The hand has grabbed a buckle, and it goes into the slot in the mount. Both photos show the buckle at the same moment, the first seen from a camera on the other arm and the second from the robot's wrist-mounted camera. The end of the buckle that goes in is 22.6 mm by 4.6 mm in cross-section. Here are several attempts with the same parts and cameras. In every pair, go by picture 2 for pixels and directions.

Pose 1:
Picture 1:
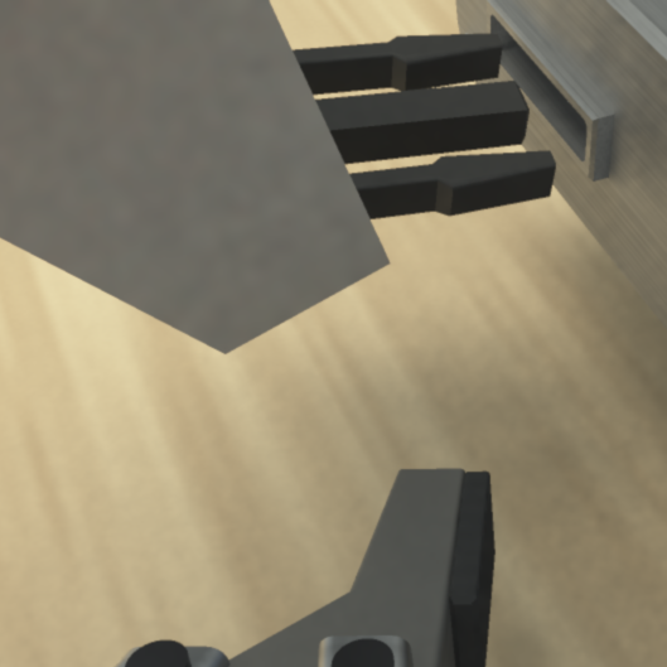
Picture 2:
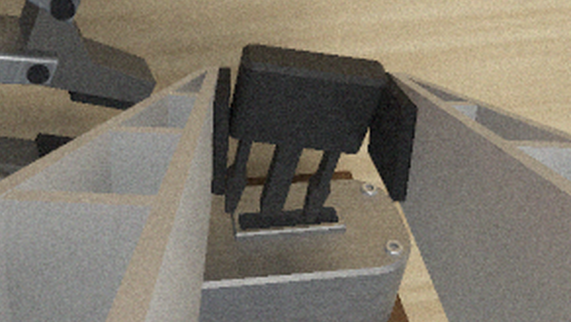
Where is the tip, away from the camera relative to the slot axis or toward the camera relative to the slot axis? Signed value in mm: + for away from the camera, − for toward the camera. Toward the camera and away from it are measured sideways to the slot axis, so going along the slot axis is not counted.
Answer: -1.8

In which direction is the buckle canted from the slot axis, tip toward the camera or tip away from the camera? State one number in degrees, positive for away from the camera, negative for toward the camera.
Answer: 2

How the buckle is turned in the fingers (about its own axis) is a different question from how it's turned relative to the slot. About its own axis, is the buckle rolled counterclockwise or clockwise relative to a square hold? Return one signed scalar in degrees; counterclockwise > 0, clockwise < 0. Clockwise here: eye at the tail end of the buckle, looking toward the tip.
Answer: 1

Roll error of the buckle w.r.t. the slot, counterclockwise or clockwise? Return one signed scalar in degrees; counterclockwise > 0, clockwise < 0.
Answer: -8

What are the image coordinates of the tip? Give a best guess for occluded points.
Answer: (269, 210)

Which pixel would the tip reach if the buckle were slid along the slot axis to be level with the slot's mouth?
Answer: (268, 221)

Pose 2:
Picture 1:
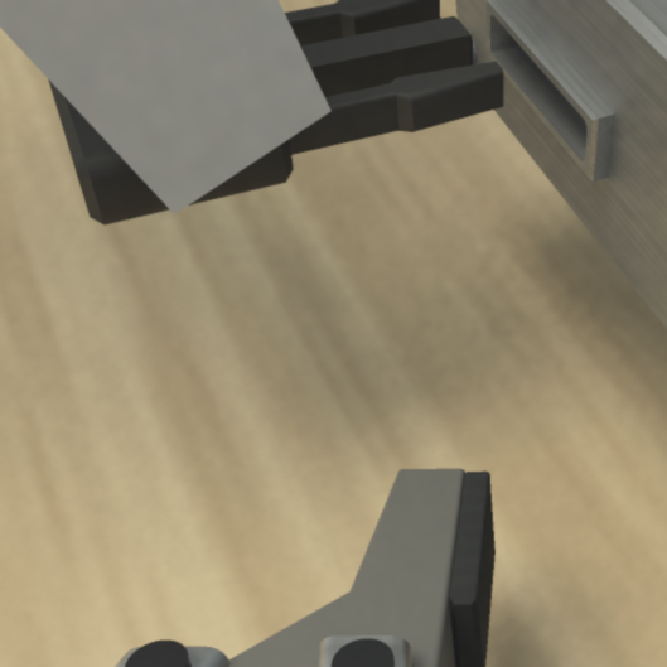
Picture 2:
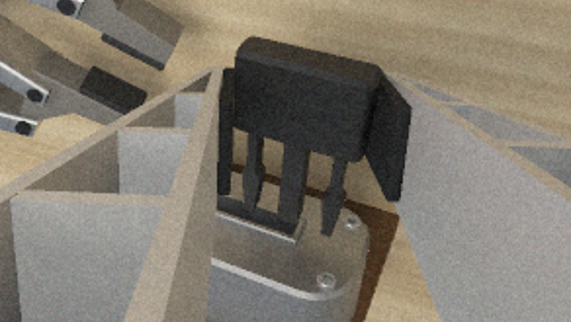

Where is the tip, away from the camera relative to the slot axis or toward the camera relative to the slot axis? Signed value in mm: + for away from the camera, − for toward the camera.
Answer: -3.6

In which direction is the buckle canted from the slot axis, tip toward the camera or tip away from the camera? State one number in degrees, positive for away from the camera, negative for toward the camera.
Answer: 1

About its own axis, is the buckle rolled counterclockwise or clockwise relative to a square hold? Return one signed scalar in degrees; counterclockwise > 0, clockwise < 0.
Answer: -21

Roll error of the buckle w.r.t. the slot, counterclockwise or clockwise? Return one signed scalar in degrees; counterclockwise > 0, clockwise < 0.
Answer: 2

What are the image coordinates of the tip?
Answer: (289, 216)

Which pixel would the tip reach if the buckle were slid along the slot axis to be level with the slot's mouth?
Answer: (288, 226)

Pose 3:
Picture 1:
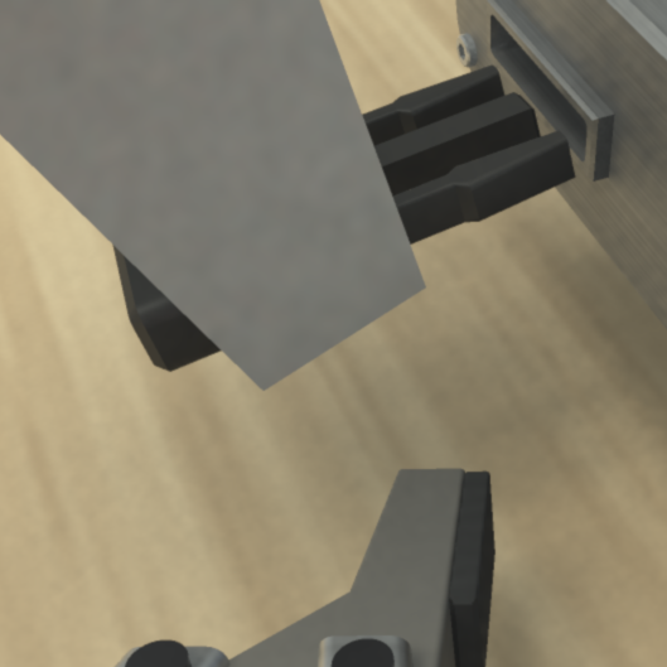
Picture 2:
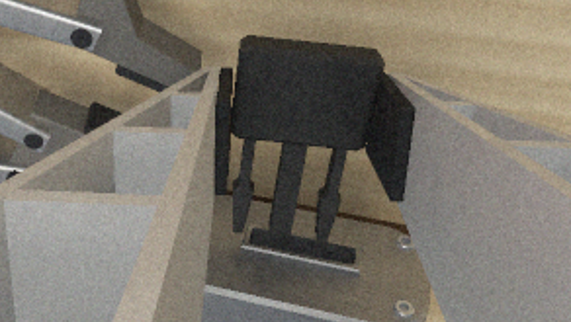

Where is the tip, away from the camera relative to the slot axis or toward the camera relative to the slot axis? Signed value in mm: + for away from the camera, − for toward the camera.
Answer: 0.3

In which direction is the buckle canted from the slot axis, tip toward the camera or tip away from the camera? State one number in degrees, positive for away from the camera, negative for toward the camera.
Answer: -10

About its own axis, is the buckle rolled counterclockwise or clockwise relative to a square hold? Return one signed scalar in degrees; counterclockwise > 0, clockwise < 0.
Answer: 0

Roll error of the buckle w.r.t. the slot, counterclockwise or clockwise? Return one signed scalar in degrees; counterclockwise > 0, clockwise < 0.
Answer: 11

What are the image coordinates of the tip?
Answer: (279, 231)

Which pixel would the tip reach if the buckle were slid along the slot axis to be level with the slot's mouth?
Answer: (278, 240)

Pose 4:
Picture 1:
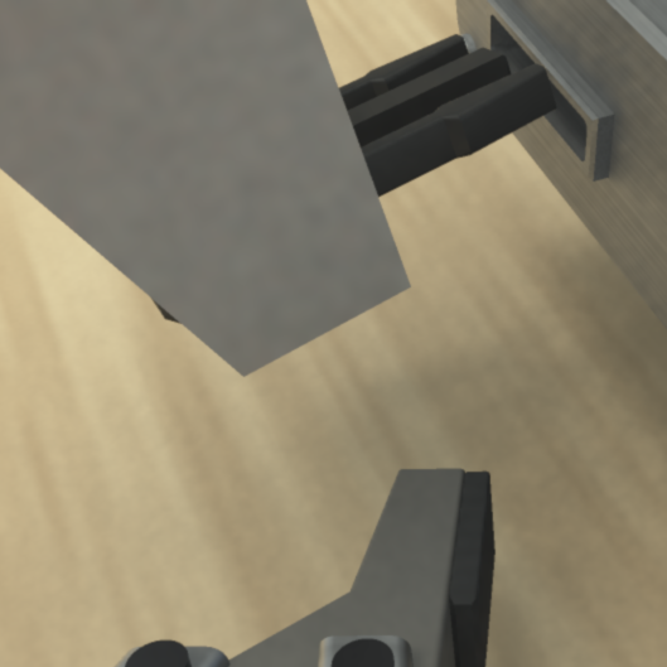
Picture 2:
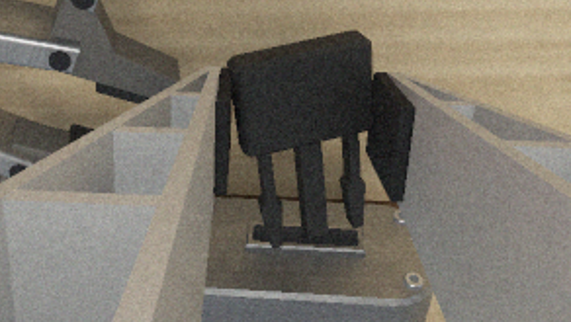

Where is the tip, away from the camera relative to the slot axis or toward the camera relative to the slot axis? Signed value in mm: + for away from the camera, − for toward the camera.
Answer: -1.3

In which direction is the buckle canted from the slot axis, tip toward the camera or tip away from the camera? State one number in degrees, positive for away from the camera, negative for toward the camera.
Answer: -8

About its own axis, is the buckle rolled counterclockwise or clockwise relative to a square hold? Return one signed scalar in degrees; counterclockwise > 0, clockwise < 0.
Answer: 15

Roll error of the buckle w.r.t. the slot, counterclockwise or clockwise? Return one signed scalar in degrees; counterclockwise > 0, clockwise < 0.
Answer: 18

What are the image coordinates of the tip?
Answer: (314, 231)

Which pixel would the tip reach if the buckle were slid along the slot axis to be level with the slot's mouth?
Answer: (314, 240)

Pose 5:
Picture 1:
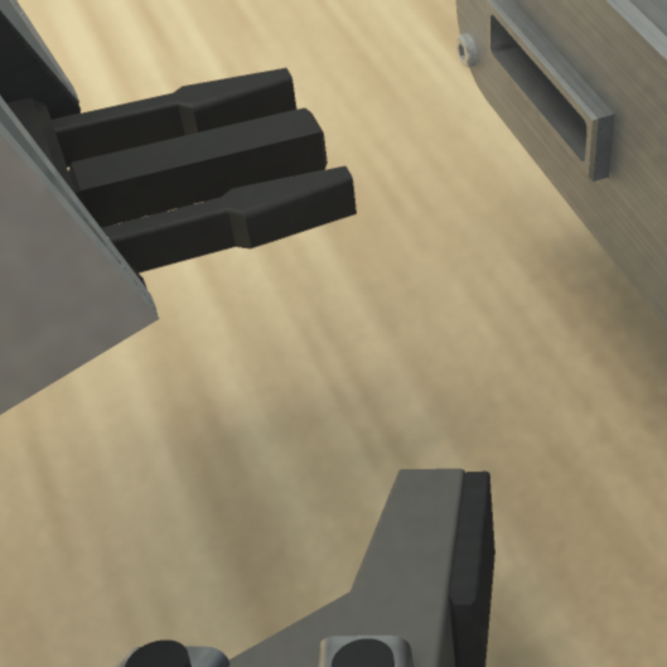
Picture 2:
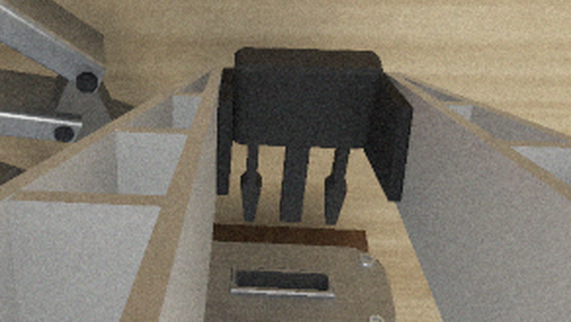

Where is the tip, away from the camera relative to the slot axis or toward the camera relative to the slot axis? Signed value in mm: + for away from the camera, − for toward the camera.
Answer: 0.0

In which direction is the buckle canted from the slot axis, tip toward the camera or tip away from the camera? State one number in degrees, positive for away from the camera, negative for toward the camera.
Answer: 0

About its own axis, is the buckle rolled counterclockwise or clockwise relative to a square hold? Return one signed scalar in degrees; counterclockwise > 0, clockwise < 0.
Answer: 0

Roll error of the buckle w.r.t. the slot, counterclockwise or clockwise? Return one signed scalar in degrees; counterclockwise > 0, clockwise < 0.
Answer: 0

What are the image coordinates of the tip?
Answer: (289, 216)

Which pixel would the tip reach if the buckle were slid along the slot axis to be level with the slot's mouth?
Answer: (282, 280)
